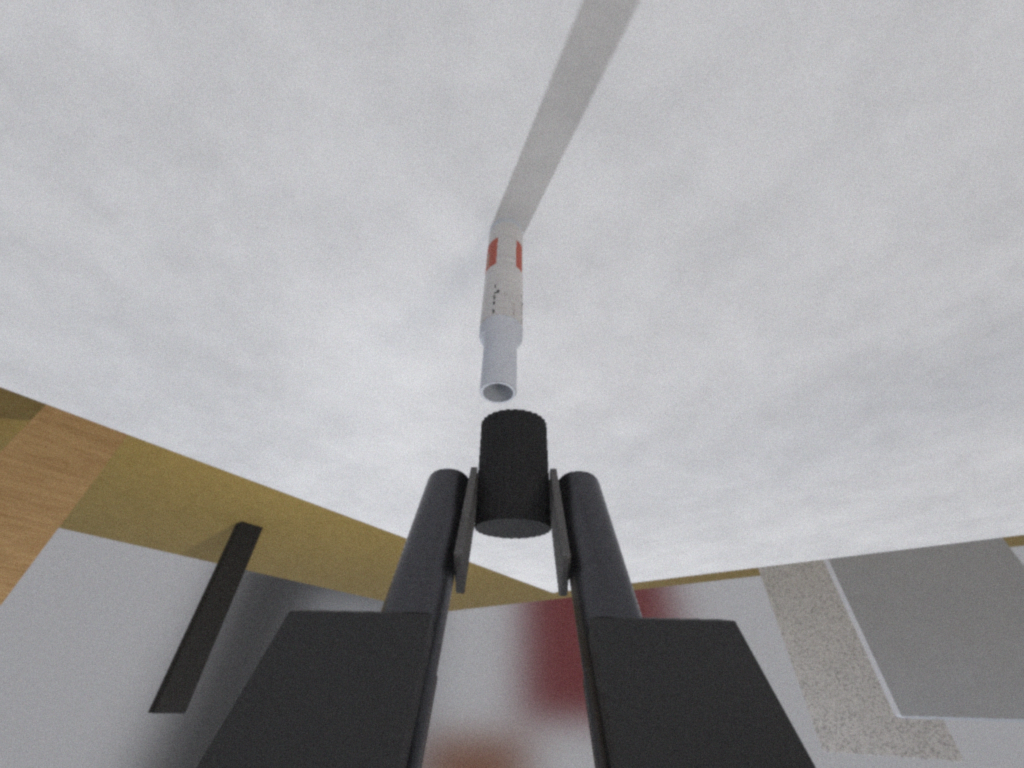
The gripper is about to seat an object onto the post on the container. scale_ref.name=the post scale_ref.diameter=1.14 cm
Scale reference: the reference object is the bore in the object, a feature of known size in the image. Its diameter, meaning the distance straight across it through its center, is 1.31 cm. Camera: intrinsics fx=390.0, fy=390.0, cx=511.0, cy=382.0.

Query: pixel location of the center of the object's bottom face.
[513, 425]

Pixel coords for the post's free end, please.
[498, 393]

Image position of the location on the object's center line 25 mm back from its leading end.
[512, 517]

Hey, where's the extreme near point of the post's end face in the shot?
[498, 381]

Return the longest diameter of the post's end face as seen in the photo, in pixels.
37 px

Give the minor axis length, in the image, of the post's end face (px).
22 px

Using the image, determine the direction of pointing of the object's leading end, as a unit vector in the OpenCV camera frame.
[0.01, -0.82, 0.57]

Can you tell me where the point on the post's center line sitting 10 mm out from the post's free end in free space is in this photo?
[496, 420]

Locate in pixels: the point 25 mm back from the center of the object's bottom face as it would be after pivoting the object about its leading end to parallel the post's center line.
[512, 514]

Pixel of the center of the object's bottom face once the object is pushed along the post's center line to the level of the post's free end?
[514, 387]

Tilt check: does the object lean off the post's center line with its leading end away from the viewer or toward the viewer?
toward

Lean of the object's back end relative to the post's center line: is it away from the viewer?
yes

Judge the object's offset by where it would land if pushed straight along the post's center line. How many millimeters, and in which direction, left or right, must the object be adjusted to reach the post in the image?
5.0 mm, left

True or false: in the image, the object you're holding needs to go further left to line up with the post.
True

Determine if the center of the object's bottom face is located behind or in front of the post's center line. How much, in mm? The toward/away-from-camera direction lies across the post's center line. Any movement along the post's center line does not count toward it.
in front, 3.3 mm

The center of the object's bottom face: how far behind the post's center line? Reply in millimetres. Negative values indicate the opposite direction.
-3.3
